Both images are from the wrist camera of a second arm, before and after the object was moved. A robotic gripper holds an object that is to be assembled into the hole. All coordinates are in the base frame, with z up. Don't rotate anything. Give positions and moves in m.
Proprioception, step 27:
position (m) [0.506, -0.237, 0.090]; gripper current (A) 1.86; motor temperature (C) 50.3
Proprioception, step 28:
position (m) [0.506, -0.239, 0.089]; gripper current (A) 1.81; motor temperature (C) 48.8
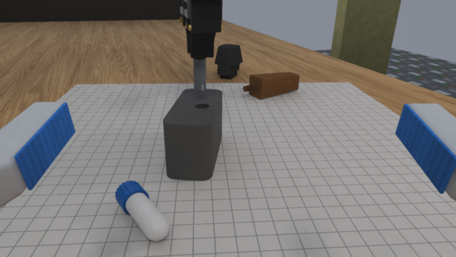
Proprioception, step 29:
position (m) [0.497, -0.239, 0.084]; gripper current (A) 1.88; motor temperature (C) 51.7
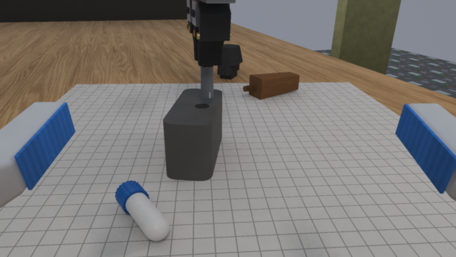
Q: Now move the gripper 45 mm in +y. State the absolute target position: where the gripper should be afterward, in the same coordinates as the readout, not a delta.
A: [0.497, -0.194, 0.084]
